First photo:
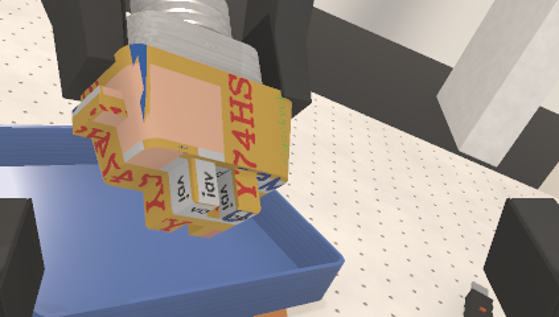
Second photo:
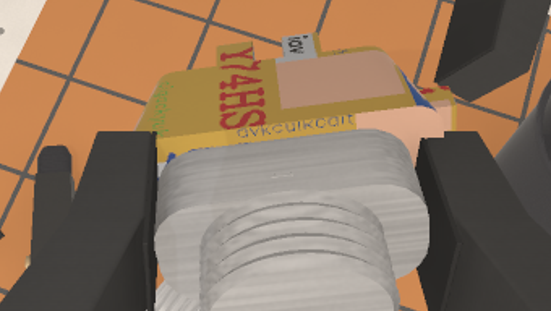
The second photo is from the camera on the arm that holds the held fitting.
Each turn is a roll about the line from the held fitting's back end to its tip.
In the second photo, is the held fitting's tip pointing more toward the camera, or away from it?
away
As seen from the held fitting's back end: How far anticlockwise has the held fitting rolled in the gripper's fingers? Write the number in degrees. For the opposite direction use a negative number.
9
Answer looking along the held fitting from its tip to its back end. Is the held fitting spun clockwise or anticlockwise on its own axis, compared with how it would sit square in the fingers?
clockwise
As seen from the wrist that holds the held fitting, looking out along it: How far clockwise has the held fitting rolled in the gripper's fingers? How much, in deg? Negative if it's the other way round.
-9
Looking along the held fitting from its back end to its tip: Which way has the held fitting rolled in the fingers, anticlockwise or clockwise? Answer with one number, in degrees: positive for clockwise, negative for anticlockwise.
-9
